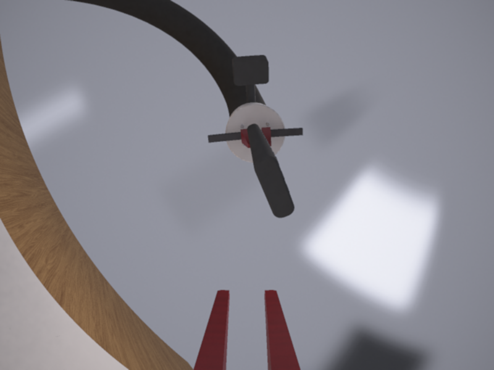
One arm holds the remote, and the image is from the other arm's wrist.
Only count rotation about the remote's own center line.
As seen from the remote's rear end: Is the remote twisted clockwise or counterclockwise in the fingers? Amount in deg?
18 degrees clockwise

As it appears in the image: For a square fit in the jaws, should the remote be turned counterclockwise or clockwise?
clockwise
